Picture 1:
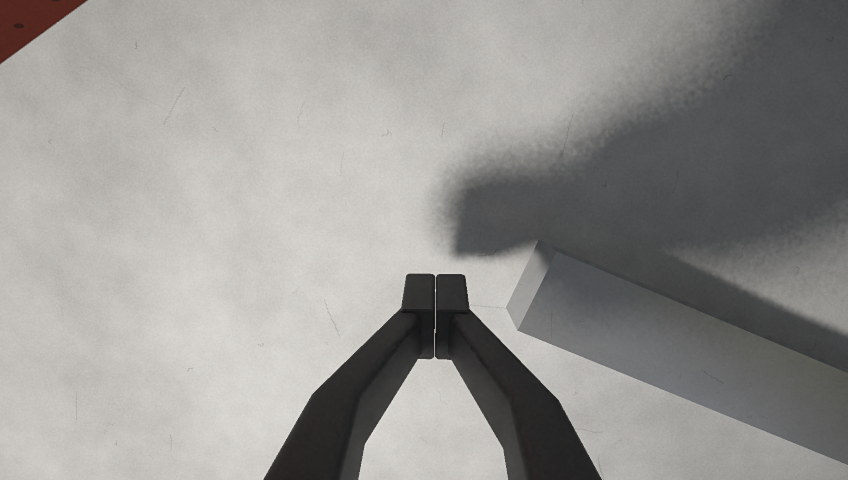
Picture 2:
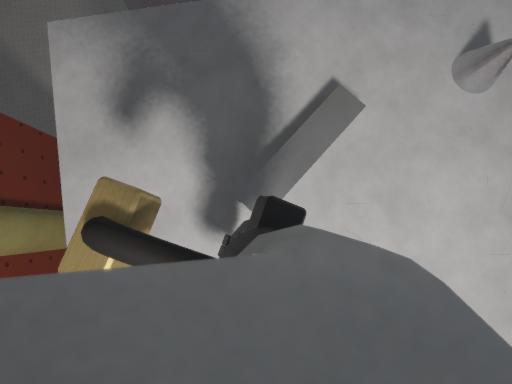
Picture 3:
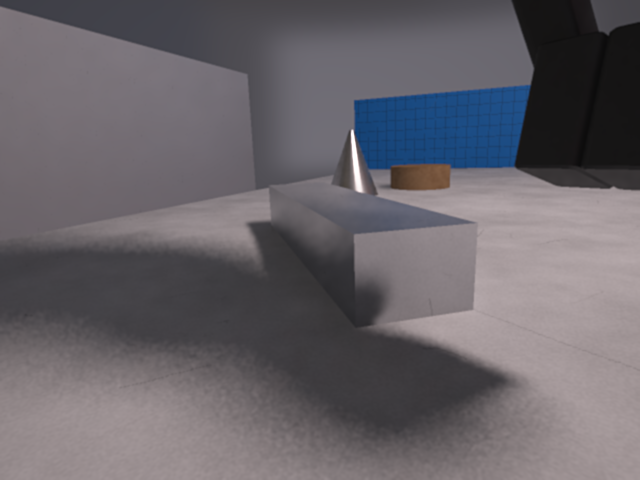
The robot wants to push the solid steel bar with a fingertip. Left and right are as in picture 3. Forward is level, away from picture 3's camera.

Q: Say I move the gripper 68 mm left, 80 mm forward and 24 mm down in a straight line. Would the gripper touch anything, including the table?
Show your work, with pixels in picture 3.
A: Path of the gripper's tip: (598, 179) to (276, 233)
Height above the table: 42 mm to 17 mm
After 57 mm, a finger hits the solid steel bar at (396, 222).
Answer: Yes
